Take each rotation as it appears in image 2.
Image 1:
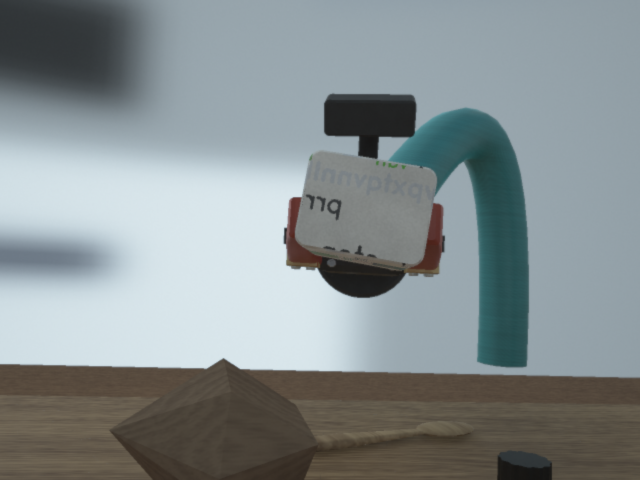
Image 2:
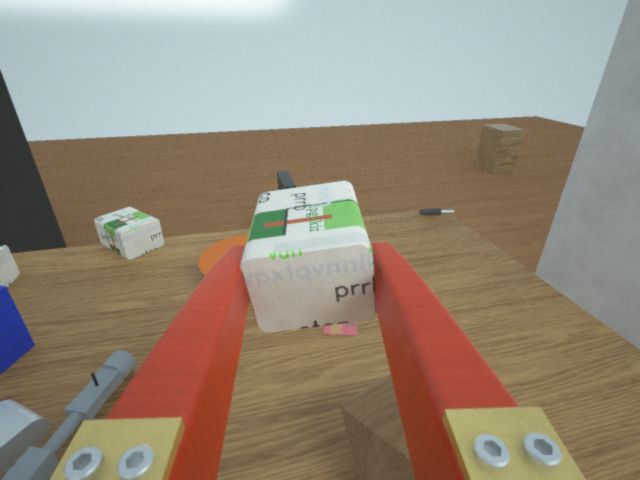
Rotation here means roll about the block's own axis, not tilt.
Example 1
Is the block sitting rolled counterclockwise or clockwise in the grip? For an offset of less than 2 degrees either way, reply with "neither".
Counterclockwise
